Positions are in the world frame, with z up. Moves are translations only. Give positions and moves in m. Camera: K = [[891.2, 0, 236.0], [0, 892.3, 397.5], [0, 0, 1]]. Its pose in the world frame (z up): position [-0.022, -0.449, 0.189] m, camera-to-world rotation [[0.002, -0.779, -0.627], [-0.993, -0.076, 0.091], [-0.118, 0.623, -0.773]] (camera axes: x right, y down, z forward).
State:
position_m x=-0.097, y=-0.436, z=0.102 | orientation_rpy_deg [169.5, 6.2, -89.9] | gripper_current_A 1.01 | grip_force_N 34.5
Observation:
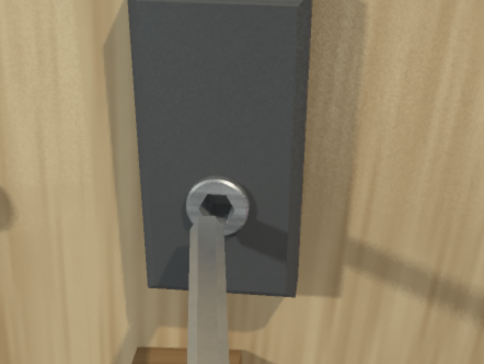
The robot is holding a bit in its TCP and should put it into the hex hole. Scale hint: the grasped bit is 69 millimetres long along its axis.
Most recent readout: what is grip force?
34.5 N
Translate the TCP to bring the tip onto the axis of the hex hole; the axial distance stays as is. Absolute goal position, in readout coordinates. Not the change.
x=-0.095, y=-0.437, z=0.102
